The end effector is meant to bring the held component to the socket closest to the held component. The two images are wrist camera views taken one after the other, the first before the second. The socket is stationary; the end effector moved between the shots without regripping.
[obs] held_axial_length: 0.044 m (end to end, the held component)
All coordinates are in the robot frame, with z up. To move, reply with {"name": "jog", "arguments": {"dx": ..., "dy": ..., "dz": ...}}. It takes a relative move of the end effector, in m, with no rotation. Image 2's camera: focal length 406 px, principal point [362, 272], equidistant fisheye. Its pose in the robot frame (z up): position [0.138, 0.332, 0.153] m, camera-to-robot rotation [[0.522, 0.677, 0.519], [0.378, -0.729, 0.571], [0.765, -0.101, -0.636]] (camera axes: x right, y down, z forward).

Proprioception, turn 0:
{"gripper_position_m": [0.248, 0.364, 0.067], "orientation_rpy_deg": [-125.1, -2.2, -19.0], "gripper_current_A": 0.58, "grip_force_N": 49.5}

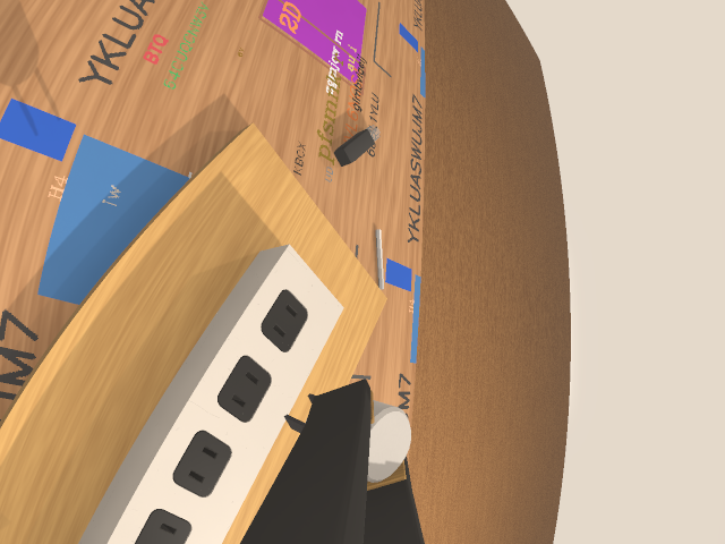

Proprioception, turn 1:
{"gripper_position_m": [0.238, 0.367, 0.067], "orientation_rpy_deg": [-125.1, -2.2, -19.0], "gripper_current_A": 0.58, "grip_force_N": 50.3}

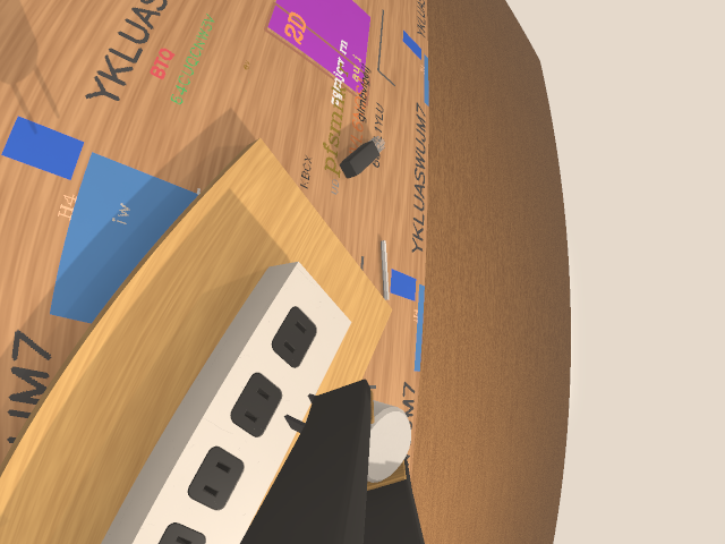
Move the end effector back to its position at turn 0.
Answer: {"name": "jog", "arguments": {"dx": 0.010, "dy": -0.003, "dz": 0.000}}
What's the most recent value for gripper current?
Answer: 0.58 A
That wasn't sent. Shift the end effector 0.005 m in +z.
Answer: {"name": "jog", "arguments": {"dx": 0.000, "dy": 0.000, "dz": 0.005}}
